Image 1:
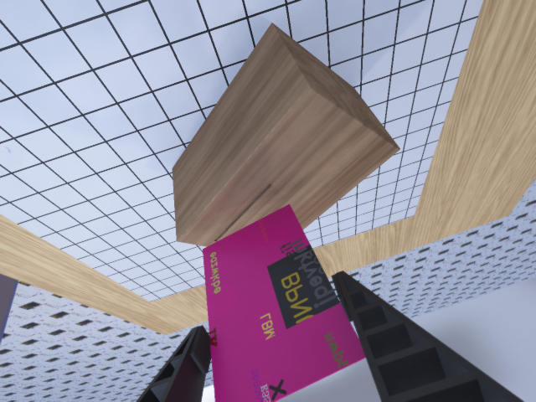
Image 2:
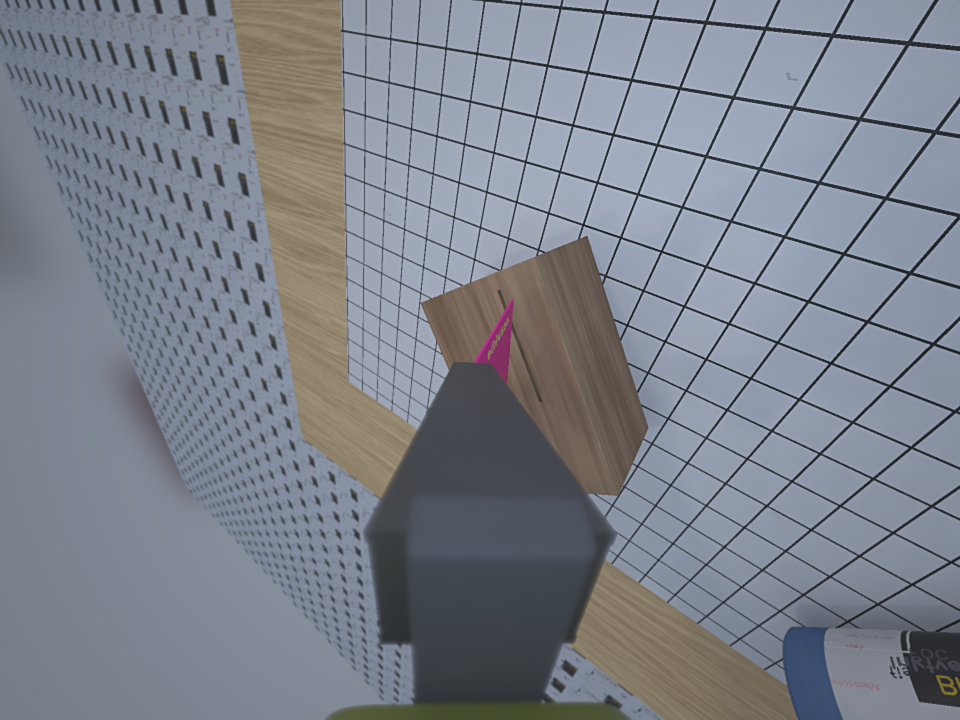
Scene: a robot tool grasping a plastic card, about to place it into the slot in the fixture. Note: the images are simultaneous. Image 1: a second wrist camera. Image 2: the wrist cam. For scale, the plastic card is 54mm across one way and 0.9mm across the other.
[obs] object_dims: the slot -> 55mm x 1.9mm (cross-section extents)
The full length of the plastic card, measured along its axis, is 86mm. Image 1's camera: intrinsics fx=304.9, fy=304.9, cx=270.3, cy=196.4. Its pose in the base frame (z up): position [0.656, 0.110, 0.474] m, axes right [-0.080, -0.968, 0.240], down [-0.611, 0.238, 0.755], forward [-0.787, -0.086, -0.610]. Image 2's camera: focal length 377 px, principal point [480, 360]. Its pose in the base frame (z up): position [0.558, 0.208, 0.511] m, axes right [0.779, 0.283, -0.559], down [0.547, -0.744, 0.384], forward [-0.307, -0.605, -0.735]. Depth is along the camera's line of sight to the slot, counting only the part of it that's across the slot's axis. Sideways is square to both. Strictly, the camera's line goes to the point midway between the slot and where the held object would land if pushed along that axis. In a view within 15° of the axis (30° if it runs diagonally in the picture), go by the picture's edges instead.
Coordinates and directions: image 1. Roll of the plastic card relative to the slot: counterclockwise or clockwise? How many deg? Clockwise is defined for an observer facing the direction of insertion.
clockwise, 30.8°
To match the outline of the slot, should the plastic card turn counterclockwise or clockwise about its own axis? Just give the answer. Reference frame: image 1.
counterclockwise
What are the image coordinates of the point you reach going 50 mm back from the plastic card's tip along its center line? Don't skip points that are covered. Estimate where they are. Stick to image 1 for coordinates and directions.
[266, 301]
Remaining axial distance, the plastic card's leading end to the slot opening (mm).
7.6 mm
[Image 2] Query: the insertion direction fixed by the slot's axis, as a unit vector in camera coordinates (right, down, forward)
[0.56, -0.38, 0.73]
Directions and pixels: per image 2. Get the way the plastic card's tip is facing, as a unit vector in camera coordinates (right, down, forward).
[0.32, -0.55, 0.77]
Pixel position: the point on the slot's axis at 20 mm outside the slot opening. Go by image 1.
[247, 245]
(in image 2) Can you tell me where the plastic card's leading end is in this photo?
[508, 354]
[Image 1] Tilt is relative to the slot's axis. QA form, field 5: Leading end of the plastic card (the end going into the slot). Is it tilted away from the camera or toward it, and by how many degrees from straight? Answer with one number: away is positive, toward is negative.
16.8°
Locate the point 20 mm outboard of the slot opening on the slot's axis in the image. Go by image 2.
[497, 365]
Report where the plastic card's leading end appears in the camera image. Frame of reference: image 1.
[245, 226]
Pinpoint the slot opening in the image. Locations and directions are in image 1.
[240, 215]
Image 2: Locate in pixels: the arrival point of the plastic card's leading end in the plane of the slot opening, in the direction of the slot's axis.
[517, 348]
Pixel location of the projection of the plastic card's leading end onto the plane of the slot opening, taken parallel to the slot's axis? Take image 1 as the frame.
[243, 215]
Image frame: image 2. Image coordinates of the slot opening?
[520, 347]
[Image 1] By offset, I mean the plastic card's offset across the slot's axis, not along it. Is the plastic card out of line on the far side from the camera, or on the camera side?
On the far side from the camera, 1.3 mm.
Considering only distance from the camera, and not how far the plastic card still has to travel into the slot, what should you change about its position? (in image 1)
Move it closer to the camera
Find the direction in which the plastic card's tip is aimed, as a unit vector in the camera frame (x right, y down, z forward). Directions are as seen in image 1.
[-0.24, -0.54, 0.81]
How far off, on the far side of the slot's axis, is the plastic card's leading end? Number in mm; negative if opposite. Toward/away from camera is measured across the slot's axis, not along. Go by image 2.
+1.6
